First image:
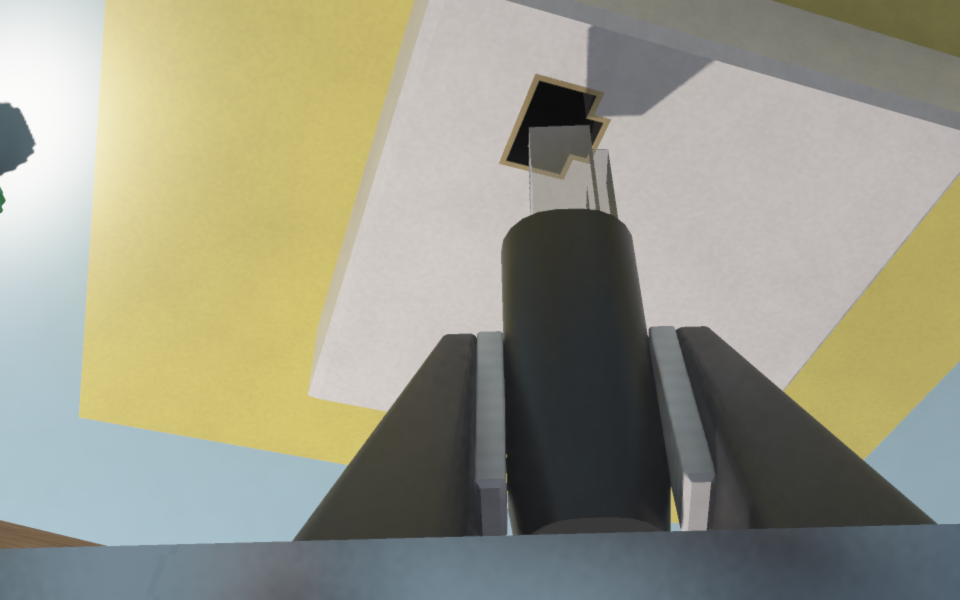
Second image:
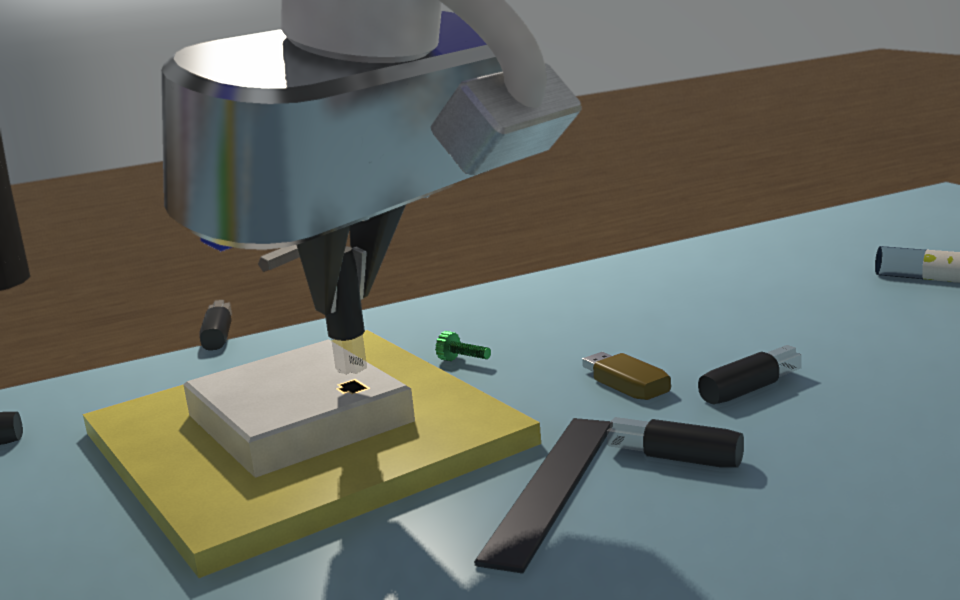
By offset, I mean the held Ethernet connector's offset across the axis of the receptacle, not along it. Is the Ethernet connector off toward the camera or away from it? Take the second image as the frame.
toward

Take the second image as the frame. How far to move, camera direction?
0.9 mm away from the camera.

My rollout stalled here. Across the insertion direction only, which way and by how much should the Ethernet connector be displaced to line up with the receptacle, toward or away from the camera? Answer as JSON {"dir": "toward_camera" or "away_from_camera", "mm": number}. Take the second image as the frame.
{"dir": "away_from_camera", "mm": 0.9}

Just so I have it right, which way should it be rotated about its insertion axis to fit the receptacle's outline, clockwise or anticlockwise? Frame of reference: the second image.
Clockwise

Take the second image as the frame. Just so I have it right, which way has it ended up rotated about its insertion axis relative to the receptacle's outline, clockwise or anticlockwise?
Anticlockwise
